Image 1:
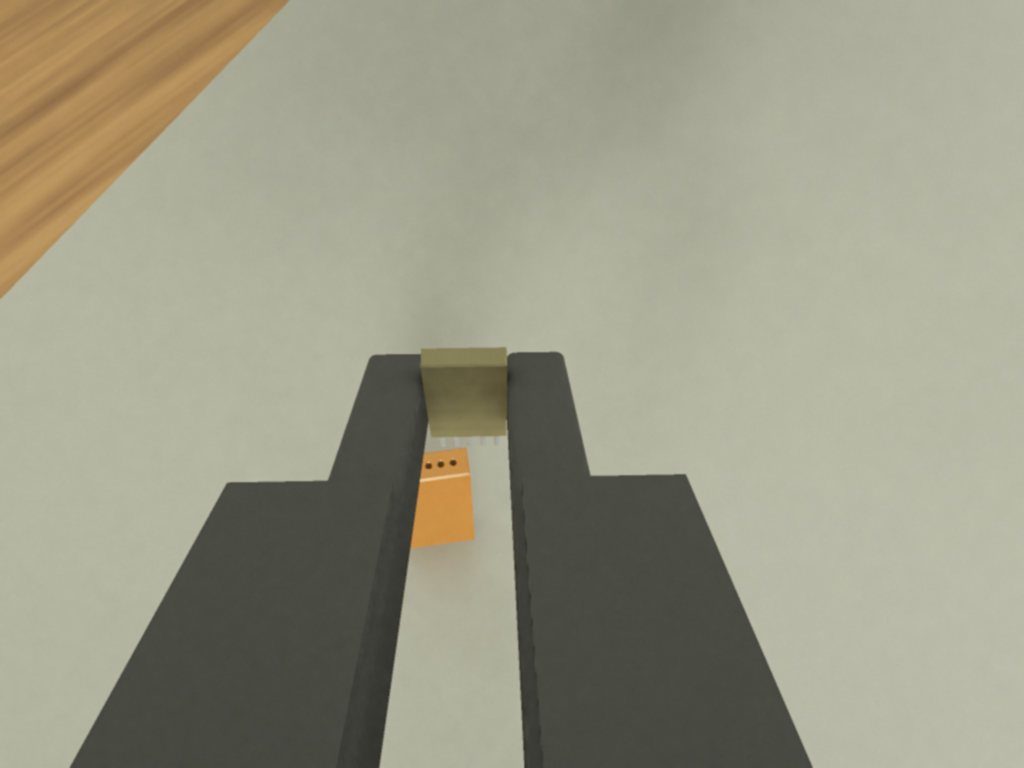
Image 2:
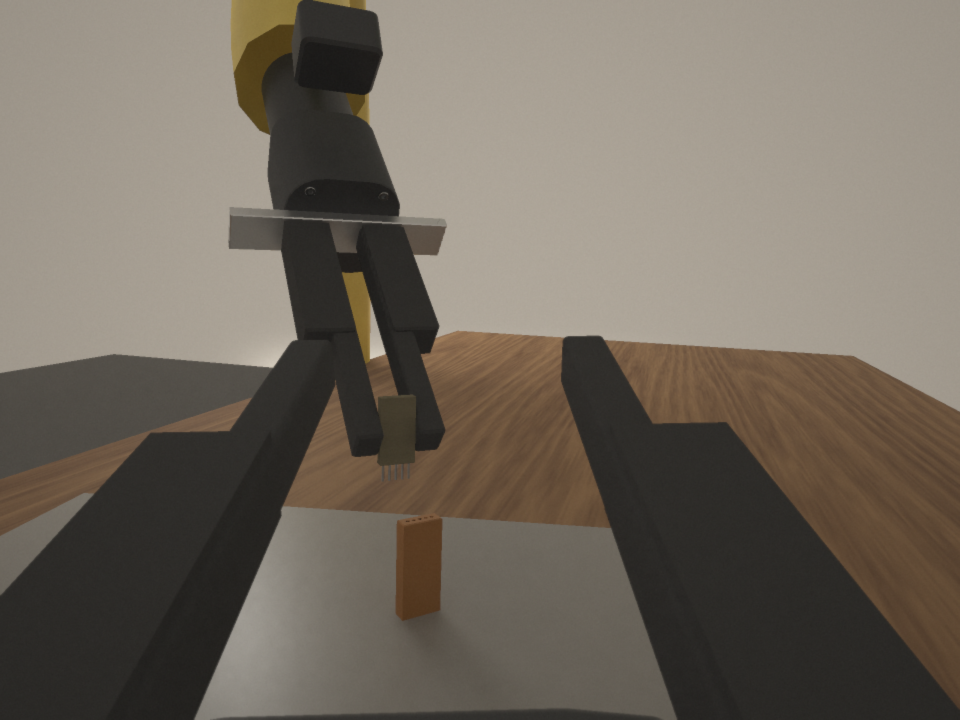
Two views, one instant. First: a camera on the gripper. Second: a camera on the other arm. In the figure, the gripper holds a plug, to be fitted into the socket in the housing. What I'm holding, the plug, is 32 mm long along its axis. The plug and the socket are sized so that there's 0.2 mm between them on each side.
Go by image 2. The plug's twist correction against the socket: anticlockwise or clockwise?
The twist correction is anticlockwise.

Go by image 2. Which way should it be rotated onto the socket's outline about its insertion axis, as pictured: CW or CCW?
CCW

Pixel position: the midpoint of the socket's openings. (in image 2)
(419, 518)

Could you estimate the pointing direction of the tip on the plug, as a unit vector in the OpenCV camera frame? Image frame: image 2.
[-0.03, 0.99, 0.15]

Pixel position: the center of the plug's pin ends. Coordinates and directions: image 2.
(395, 479)

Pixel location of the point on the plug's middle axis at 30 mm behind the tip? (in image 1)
(464, 363)

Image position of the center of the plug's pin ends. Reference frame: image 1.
(469, 444)

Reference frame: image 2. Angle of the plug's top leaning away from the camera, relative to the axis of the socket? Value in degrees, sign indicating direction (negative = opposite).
0

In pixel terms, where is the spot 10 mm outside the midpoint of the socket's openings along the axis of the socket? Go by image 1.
(425, 444)

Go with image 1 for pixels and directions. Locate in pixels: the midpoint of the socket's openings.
(428, 465)

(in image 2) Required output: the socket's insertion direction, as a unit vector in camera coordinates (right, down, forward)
[-0.03, 0.99, 0.15]

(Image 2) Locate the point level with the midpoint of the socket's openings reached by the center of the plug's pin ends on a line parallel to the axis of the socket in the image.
(395, 519)

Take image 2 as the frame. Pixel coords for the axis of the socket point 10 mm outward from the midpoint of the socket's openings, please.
(420, 494)

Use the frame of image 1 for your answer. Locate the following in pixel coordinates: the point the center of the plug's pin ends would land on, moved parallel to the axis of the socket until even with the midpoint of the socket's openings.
(472, 477)

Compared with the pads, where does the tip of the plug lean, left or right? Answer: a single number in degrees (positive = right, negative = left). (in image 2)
0
